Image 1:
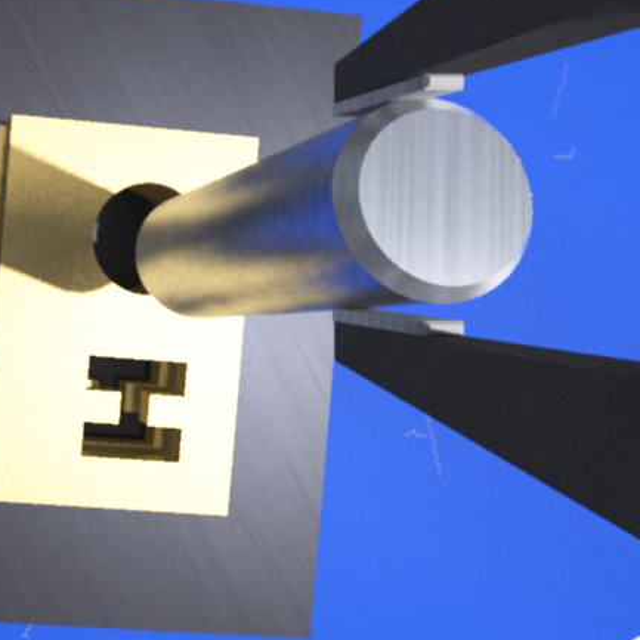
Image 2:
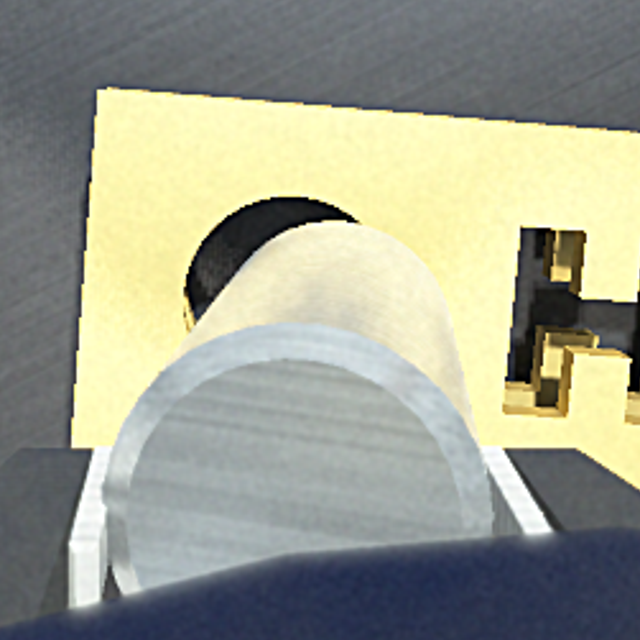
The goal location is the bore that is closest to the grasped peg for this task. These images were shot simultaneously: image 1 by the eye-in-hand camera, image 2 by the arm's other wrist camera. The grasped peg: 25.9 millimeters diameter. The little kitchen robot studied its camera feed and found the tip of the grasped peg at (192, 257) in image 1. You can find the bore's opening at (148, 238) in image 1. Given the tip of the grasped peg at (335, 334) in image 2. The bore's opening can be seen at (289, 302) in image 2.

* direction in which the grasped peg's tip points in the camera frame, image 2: [0.12, -0.08, 0.99]
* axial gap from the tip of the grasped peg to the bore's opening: 22.7 mm
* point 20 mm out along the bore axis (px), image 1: (186, 238)
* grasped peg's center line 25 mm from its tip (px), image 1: (256, 241)

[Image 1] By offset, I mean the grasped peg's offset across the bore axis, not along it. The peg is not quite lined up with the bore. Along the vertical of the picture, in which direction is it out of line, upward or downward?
Downward

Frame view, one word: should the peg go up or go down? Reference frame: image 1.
up
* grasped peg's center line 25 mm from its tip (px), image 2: (324, 383)

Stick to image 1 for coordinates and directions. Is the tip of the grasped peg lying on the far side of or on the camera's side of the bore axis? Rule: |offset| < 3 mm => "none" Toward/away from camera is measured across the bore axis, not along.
none
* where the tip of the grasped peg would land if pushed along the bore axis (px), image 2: (319, 301)
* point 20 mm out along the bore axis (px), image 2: (298, 330)

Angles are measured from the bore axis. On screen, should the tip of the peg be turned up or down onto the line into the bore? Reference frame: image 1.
up

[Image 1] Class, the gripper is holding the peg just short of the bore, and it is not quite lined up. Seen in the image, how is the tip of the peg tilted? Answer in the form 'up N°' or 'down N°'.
down 7°
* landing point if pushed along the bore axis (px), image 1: (148, 255)
